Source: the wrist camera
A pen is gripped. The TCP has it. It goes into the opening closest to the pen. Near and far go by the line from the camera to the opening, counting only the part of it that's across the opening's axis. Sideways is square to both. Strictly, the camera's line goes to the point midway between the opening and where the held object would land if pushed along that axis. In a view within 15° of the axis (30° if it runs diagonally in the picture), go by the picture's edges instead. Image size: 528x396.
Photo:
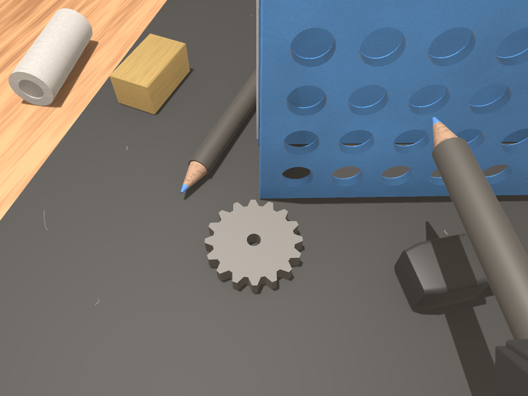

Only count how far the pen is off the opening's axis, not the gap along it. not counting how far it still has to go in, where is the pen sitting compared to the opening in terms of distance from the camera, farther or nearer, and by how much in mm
nearer, 2.0 mm
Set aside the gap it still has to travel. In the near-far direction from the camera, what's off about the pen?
It's too near the camera.
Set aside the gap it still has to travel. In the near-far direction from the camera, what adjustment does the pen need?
Move it farther from the camera.
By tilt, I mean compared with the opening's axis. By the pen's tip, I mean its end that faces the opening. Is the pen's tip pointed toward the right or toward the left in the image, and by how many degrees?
Toward the left, 4.4°
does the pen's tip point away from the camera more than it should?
yes
